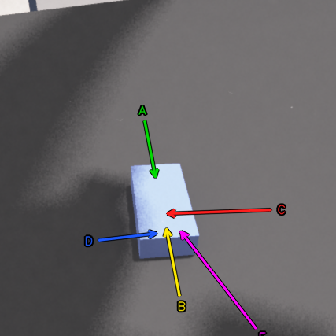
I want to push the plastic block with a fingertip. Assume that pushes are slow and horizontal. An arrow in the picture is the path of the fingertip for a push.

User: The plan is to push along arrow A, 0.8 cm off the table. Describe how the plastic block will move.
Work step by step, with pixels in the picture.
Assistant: The push goes from (144, 121) to (155, 176).
In the picture, it goes mostly down.
The center of mass is at (161, 207).
The push's line passes through the center of mass.
Pushing down, through the center of mass, slides it with almost no turn.
Answer: It slides along with almost no turn.
